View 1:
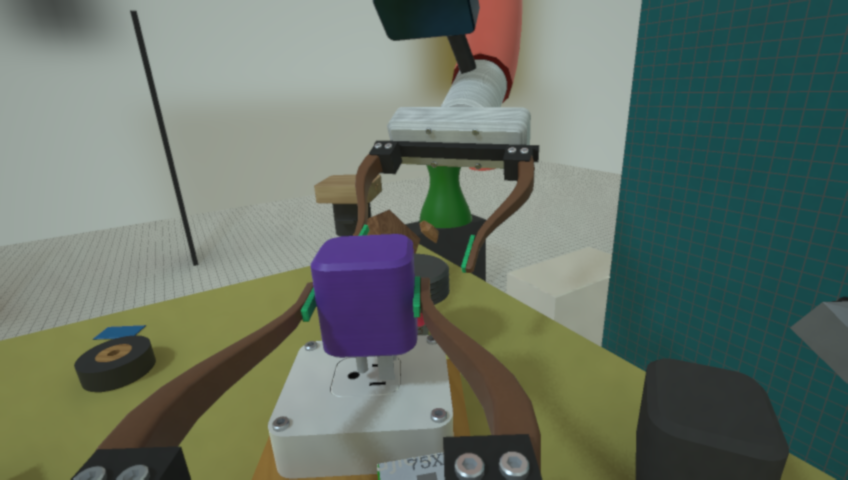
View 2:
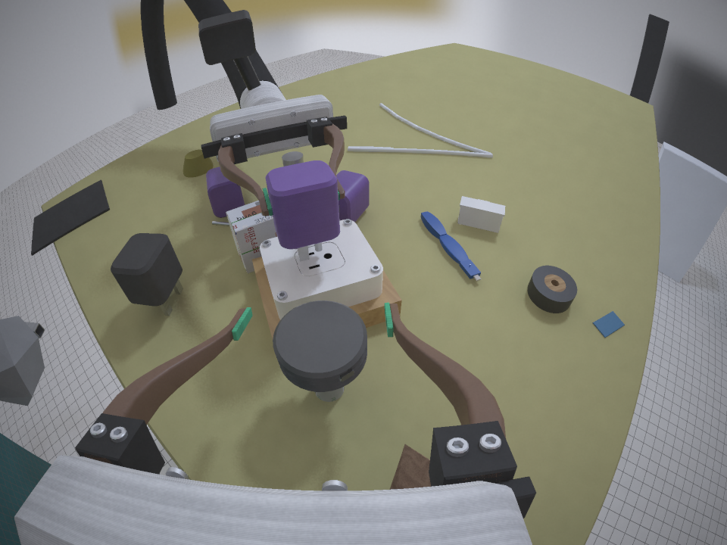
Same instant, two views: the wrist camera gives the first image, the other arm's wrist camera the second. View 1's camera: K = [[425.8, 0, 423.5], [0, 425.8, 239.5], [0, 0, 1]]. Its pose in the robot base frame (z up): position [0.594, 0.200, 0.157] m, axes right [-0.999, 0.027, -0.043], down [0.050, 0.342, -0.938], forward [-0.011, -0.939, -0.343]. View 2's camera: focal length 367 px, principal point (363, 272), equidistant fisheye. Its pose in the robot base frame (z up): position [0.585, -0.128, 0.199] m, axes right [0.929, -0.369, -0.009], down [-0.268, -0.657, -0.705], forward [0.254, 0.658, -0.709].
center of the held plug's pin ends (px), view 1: (376, 370)
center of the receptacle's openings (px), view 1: (367, 374)
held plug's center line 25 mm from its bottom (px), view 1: (371, 319)
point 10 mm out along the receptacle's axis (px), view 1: (364, 355)
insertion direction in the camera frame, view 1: [0.04, 0.94, 0.34]
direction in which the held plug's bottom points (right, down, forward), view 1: [0.05, 0.93, 0.36]
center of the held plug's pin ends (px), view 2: (310, 251)
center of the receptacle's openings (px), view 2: (319, 258)
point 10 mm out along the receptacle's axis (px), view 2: (317, 246)
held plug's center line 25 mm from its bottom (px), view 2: (305, 220)
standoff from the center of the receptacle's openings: 4.6 mm
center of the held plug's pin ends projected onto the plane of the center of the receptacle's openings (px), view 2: (310, 257)
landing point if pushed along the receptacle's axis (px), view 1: (377, 378)
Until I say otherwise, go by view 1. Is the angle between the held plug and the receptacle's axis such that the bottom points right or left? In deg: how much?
0°
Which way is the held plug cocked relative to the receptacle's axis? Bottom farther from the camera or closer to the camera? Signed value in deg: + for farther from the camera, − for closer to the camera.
1
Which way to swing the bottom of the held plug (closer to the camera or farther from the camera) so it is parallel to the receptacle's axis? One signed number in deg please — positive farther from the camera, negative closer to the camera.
-1
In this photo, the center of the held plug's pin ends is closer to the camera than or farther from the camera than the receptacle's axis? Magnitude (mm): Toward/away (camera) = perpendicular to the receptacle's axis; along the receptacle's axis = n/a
3.9 mm closer
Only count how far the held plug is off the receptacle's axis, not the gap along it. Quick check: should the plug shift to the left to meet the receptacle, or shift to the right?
It should shift to the left.
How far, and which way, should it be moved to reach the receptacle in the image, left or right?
4.3 mm left
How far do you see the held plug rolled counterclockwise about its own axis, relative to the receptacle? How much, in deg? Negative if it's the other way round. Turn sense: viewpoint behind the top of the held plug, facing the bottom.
-1
